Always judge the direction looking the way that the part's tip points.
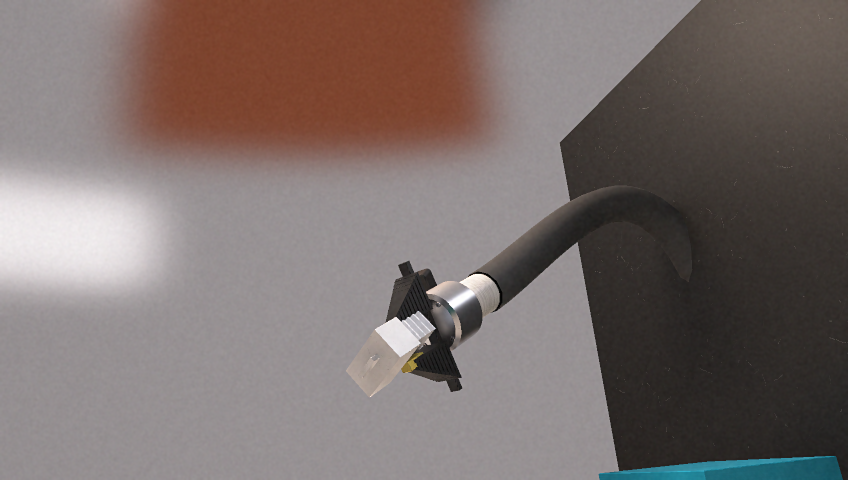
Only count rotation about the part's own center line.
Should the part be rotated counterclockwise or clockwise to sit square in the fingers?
counterclockwise

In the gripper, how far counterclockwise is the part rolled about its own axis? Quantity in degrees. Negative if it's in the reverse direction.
-28
